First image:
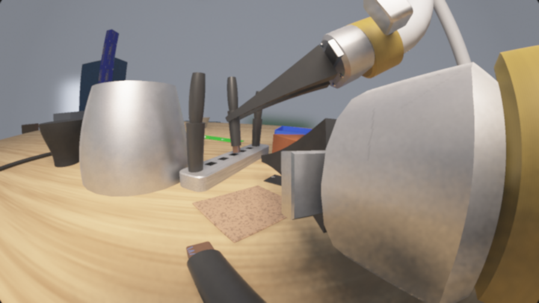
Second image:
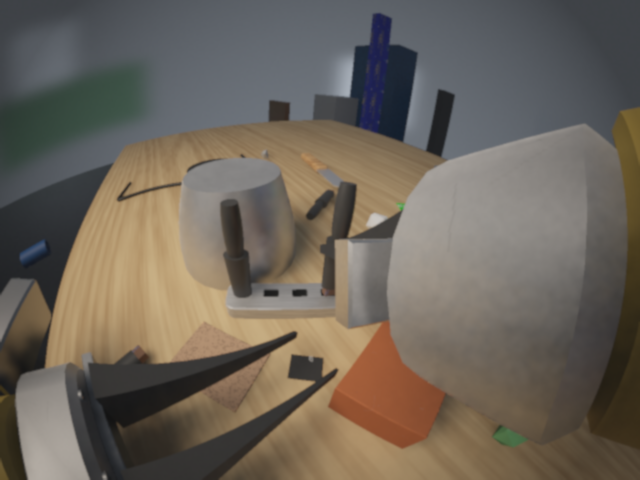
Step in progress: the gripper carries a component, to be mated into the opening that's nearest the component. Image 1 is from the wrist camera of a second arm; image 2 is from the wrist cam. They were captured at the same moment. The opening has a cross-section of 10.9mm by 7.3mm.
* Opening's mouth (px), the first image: (233, 154)
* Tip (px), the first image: (236, 152)
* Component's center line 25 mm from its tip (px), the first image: (234, 127)
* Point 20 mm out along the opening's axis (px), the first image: (234, 135)
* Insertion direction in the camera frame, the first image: [-0.08, 0.98, 0.21]
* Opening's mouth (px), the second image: (328, 292)
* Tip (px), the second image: (329, 293)
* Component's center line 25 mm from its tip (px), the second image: (334, 262)
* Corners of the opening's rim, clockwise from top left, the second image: (320, 288), (334, 288), (336, 295), (321, 296)
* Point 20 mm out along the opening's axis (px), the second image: (331, 271)
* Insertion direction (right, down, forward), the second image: [-0.08, 0.82, 0.57]
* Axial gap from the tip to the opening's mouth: 2.7 mm
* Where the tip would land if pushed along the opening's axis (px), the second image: (328, 295)
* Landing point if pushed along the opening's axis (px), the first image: (236, 154)
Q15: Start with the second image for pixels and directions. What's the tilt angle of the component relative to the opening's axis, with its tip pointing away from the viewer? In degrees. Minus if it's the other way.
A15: -11
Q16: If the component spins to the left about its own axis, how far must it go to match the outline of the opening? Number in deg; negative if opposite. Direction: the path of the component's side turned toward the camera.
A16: +15
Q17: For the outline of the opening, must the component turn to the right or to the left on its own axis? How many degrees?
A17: 15° left
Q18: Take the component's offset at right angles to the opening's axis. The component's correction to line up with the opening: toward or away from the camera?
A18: Away
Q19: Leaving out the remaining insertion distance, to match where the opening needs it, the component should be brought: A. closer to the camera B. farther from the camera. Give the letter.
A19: B
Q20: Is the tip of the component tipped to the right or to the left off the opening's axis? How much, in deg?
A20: 1° left
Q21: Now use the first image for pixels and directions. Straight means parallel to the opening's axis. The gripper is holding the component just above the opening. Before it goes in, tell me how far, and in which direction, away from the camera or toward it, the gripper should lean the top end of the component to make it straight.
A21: 9 degrees, toward the camera
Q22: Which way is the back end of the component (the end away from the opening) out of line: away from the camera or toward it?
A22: Away from the camera
